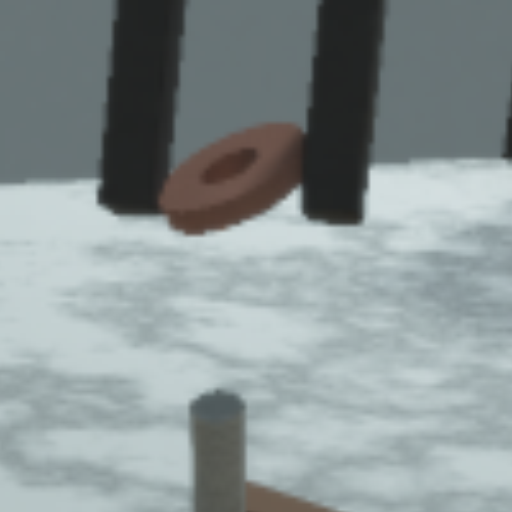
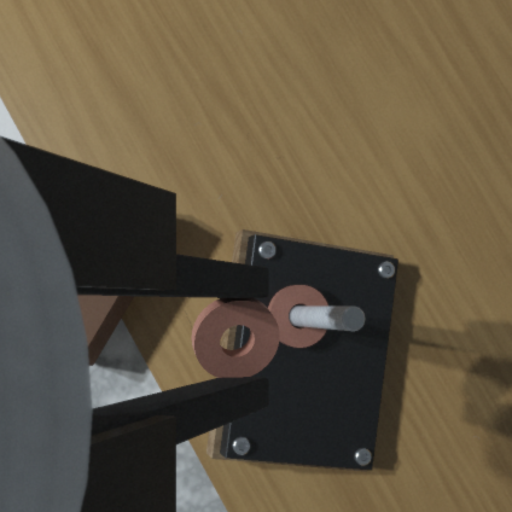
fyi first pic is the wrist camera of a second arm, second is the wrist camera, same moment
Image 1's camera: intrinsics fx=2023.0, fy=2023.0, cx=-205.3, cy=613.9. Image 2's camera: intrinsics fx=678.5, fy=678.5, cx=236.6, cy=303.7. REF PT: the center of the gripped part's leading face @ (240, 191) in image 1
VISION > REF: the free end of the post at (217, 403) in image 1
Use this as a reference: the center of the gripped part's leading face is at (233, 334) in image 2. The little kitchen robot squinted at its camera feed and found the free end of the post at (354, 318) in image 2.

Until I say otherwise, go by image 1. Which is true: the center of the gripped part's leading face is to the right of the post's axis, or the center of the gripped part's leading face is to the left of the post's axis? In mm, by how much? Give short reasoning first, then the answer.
Leading end at (240, 191), post at (217, 403)
Gap along the axis ≈ 11.6 mm
Pushed straight on, it lands at (241, 255)
Its miss has a component of 26.2 px to the right
Scale that way ≈ 6.57 px/mm
Offset = 26.2 / 6.57 = 4.0 mm
So: right, 4.0 mm

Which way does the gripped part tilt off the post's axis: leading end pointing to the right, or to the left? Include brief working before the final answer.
Leading end at (240, 191)
10 mm back along its center line: (216, 137)
If it were straight, that would be at (239, 134)
The difference has a component of 23.9 px to the left
At about 6.52 px/mm, that's 23.9 / 6.52 = 3.7 mm
Its back end leans asin(3.7 / 10) = 22° that way, so its leading end points to the right
So: right

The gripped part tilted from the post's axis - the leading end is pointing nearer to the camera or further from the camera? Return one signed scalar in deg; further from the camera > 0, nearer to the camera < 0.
-4

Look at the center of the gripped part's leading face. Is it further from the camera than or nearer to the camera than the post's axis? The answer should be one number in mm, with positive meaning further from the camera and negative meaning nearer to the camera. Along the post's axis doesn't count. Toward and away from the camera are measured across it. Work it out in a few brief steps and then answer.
Image 1: leading end at (240, 191), post at (217, 403)
Image 2: leading end at (233, 334), post at (354, 318)
Let g be the gap along the axis, d the offset away from image 1's camera, and s the offset to the right in image 1
s ≈ 4.0 mm
In image 1 it looks 33.5 mm out along the axis: 0.83 g + 0.56 d = 33.5
In image 2 it looks -33.8 mm out along the axis: 0.41 g - 0.89 d - 0.21 s = -33.8
Solving: g = 11.7 mm, d = 42.4 mm
So: 42.4
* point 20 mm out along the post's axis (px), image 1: (214, 285)
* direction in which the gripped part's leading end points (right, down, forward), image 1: [0.48, 0.75, 0.45]
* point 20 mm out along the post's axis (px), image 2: (383, 320)
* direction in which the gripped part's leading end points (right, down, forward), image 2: [-0.24, -0.37, 0.90]
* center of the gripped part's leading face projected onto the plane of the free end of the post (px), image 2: (224, 332)

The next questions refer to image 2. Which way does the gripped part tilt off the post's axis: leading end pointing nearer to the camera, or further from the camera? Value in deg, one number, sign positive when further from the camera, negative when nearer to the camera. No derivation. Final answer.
-2
